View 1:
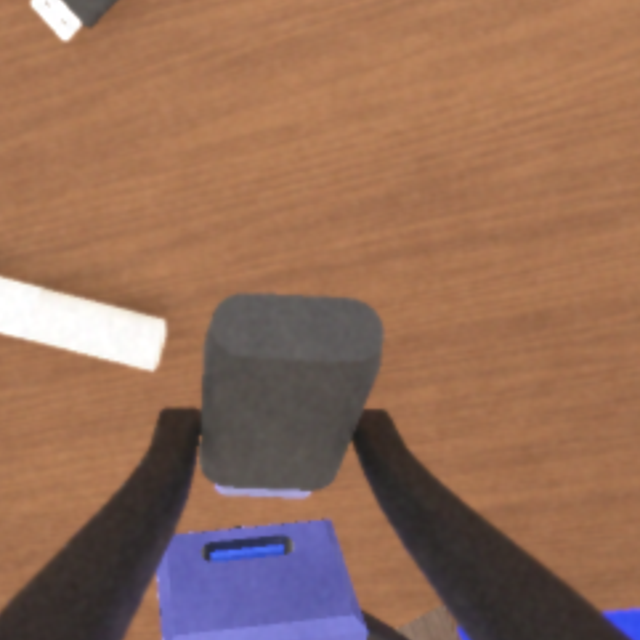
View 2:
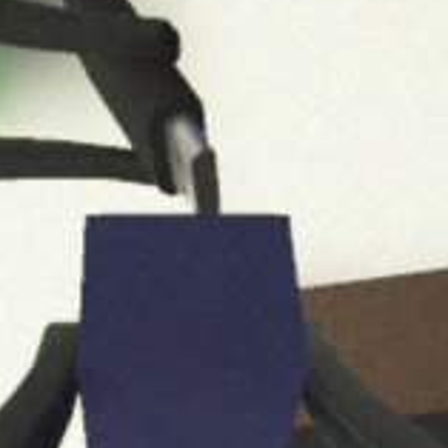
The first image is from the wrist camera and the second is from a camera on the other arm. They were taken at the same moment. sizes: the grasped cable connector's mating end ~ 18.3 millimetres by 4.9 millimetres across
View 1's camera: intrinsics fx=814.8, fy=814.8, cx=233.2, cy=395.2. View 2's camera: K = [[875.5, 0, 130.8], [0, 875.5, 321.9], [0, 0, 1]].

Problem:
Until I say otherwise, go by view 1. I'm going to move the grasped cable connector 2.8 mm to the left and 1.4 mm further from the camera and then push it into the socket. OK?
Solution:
Not yet. Tilt the grasped cable connector's back end 4° to the left and 24° further from the camera, pivoting on its tip. Roll it 9° anticlockwise, as seen from its back end. Then make that move, and slide it straight in.
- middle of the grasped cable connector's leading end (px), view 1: (263, 484)
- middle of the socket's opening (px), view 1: (247, 548)
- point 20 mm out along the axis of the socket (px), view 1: (249, 474)
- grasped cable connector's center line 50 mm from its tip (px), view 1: (296, 335)
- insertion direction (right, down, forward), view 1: [0.00, 0.80, 0.60]
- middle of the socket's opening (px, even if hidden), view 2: (222, 284)
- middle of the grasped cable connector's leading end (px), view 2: (207, 188)
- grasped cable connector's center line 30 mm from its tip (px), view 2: (136, 83)
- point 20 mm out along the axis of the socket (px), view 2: (216, 193)
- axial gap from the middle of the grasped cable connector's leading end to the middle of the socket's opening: 18.8 mm
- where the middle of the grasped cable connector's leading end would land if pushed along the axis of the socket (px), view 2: (211, 274)
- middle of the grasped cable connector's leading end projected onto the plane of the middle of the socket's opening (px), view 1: (261, 554)
